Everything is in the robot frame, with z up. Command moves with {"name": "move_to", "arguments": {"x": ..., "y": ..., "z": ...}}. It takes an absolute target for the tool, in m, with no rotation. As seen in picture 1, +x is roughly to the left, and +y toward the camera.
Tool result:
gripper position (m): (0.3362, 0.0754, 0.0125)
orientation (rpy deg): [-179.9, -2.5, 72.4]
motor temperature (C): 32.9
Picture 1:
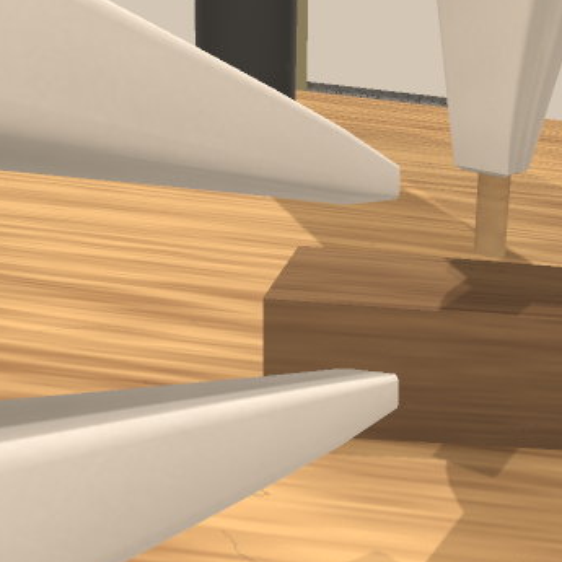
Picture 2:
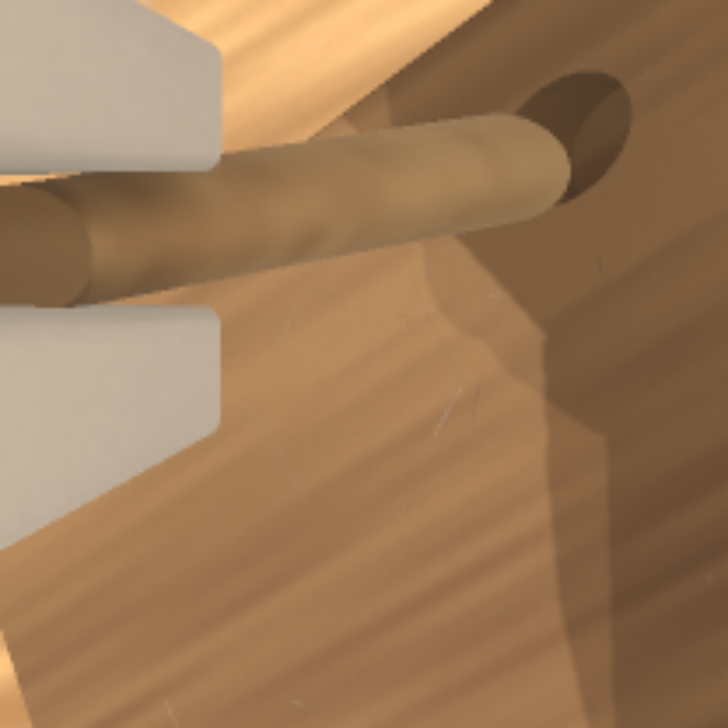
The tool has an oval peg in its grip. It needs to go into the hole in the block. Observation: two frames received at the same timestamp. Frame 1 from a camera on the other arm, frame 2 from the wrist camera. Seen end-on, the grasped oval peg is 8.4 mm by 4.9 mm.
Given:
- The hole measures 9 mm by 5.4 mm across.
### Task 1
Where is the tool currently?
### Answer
(0.3362, 0.0754, 0.0125)

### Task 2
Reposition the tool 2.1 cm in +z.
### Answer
{"name": "move_to", "arguments": {"x": 0.3362, "y": 0.0754, "z": 0.0335}}

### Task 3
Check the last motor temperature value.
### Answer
32.9 C
